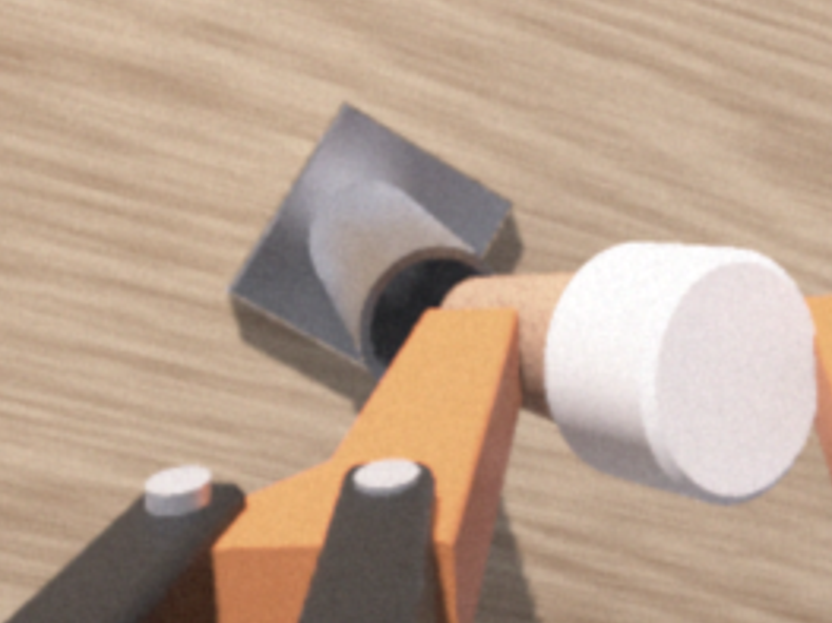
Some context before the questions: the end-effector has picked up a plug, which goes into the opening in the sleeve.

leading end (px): [479, 332]
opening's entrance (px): [436, 324]
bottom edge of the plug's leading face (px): [482, 386]
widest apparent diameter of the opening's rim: 139 px
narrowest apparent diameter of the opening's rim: 127 px
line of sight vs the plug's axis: 32°
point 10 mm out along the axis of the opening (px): [451, 343]
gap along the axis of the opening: 14.4 mm
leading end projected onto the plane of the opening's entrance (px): [456, 306]
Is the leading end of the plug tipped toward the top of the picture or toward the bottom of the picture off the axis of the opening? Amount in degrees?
down, 6°
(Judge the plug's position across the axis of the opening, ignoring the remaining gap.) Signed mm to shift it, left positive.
2.6 mm
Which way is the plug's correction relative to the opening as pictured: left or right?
Left
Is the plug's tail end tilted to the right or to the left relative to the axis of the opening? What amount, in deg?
right, 19°
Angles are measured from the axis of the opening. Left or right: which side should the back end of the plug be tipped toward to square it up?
Left
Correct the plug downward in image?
Yes
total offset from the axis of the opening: 3.3 mm
